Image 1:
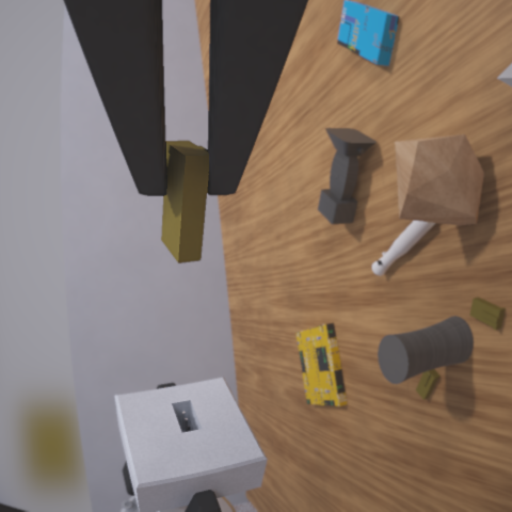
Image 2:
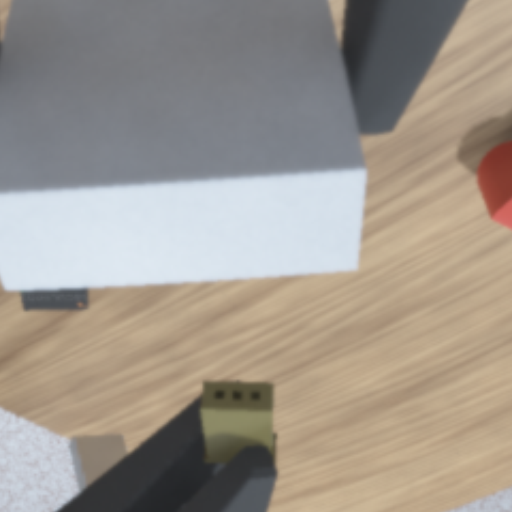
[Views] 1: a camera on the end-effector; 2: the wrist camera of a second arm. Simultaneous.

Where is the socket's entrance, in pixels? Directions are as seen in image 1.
(186, 415)

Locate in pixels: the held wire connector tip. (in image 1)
(180, 251)

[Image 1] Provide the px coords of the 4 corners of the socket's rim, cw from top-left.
(171, 403), (190, 399), (202, 428), (182, 432)

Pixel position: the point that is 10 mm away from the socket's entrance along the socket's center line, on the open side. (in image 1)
(186, 393)

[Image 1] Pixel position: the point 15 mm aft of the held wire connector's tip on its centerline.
(184, 190)

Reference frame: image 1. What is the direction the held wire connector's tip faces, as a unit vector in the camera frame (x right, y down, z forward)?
[-0.07, 0.94, 0.33]

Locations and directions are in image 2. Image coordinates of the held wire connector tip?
(237, 395)

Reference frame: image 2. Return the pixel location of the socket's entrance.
(211, 149)

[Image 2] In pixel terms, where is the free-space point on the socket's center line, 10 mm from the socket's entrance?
(216, 204)

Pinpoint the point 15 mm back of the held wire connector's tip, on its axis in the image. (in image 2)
(239, 430)

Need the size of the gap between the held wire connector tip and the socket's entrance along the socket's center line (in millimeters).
56.9

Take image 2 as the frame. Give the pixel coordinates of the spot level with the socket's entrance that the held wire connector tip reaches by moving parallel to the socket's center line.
(218, 160)

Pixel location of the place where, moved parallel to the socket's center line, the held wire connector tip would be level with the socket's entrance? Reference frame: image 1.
(179, 415)

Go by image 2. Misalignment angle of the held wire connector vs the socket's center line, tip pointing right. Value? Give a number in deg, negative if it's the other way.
+0.3

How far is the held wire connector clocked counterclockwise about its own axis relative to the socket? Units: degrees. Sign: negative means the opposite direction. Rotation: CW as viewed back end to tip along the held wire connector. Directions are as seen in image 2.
+5.8

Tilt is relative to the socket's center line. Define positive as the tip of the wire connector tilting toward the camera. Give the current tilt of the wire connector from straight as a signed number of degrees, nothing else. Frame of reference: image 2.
3.2

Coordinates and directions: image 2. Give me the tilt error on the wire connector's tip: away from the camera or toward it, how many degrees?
Toward the camera, 3.2°

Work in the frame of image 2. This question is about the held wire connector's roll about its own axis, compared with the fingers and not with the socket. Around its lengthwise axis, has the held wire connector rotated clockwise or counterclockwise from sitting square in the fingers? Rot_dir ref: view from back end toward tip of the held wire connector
Counterclockwise

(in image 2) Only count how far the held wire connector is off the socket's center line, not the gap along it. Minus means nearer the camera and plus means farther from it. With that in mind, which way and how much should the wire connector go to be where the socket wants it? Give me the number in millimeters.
+2.0 mm

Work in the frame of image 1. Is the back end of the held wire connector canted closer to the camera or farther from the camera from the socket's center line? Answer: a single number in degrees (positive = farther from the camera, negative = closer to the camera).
+0.4
